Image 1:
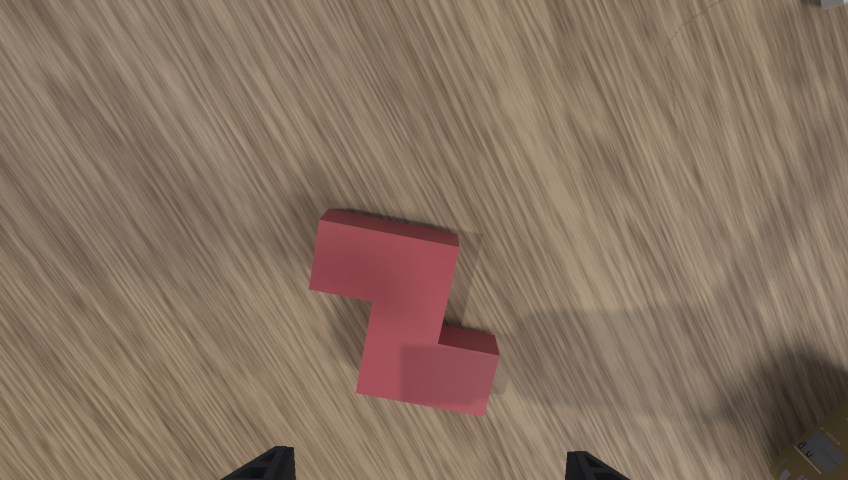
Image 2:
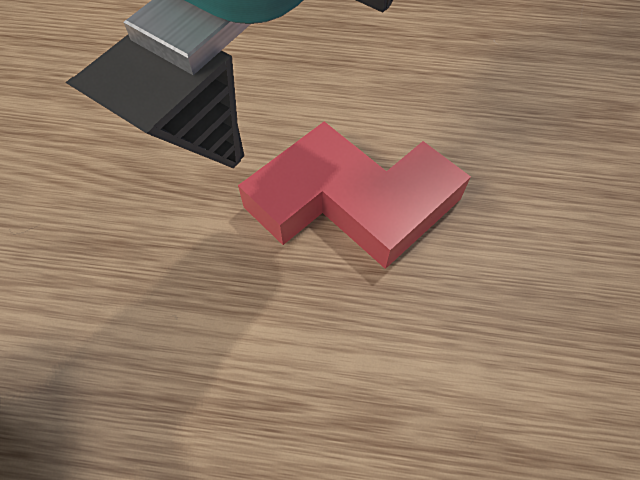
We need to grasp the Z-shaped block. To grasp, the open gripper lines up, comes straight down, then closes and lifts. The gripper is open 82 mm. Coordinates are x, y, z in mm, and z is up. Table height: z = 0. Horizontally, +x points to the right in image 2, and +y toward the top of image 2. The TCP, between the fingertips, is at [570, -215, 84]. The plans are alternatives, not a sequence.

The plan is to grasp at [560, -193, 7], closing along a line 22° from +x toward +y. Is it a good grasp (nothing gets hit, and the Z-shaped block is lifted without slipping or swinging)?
No.

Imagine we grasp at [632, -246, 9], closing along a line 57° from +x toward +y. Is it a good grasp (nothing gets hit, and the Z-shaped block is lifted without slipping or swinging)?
No

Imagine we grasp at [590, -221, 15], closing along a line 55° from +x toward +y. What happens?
It's held firmly, and lifts cleanly.

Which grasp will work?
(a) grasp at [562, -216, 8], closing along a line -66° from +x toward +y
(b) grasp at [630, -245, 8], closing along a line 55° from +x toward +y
(a)

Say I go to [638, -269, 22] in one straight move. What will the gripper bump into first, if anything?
Nothing

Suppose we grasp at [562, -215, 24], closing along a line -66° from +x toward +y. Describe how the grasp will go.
The fingers miss it, and close on air.
